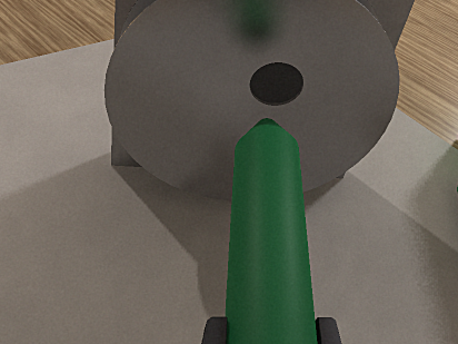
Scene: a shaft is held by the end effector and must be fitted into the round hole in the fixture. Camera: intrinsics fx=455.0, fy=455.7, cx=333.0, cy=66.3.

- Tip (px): (266, 124)
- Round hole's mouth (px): (276, 84)
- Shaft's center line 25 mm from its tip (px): (267, 187)
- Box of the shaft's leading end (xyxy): [257, 118, 275, 131]
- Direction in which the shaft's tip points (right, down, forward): [-0.13, -0.59, 0.80]
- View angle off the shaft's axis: 43°
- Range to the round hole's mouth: 17.1 cm
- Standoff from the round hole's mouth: 25.9 mm
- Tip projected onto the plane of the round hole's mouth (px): (262, 77)
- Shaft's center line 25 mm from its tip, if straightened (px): (271, 185)

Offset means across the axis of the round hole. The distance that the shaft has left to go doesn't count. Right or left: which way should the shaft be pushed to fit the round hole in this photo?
It should be pushed to the right.

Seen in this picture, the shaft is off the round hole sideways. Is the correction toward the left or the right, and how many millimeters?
Toward the right, 5.0 mm

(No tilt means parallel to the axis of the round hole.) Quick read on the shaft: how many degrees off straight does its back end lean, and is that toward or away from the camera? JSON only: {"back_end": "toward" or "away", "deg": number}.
{"back_end": "away", "deg": 2}

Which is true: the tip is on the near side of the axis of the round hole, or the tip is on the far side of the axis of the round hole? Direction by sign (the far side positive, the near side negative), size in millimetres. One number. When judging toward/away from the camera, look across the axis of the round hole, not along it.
-3.9

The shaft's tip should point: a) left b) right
a
